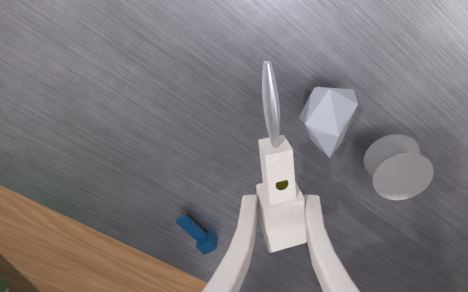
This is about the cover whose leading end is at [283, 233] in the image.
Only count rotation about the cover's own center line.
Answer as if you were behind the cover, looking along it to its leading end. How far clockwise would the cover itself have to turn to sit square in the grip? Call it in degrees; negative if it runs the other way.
15

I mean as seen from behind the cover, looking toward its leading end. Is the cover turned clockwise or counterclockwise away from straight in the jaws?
counterclockwise
